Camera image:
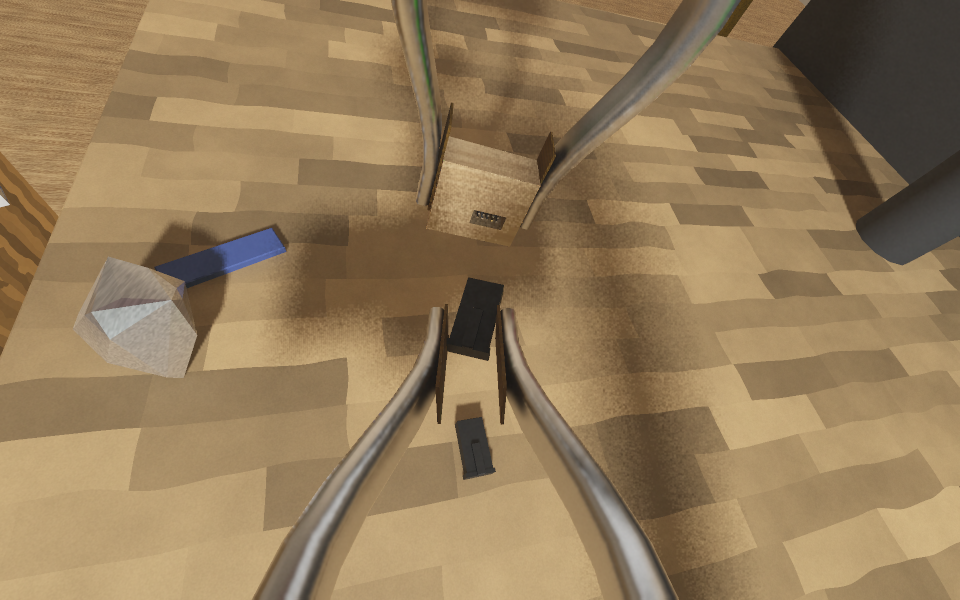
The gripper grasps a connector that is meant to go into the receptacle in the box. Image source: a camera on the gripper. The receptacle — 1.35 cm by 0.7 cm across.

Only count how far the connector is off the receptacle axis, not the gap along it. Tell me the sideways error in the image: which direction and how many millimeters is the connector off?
Left, 1.0 mm

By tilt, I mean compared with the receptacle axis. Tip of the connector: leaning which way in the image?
Right

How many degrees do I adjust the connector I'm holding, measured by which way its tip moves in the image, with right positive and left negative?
-14.0°

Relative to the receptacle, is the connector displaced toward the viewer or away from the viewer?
Away from the viewer

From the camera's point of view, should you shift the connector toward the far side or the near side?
The near side

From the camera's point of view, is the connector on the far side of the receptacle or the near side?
The far side

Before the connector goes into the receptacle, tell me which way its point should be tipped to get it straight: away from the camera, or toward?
Away

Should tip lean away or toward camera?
away

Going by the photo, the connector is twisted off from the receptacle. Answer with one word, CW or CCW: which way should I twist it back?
CW

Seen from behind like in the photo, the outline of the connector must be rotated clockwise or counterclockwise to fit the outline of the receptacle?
clockwise

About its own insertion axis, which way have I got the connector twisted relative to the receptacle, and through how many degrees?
Counterclockwise, through 15.2 degrees.
